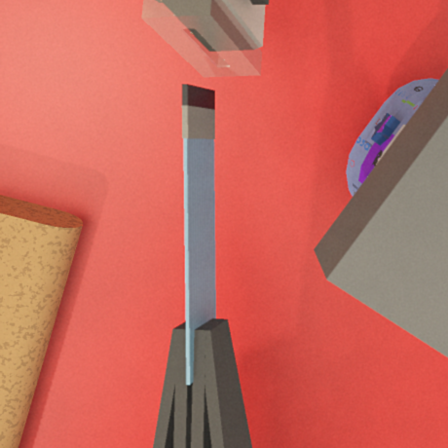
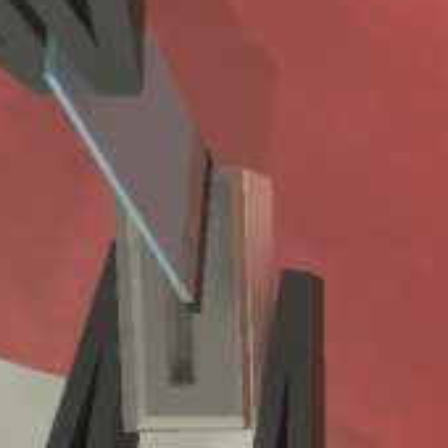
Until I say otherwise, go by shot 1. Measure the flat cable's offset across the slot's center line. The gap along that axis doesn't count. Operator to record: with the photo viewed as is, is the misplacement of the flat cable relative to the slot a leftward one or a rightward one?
Leftward
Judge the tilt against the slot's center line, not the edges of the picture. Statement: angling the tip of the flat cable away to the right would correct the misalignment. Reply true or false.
true
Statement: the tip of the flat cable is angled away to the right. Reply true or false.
false
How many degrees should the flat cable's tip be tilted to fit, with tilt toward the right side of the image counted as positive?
5°
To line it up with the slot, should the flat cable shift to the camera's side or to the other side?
the camera's side
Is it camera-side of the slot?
No.
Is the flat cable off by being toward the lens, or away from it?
Away from the lens, 6.9 mm.
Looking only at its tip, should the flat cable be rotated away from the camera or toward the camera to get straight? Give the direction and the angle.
Away from the camera, 16°
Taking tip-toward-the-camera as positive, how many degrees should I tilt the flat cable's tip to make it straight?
-16 degrees
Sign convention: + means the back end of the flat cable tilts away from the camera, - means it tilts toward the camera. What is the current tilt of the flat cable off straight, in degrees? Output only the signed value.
+16
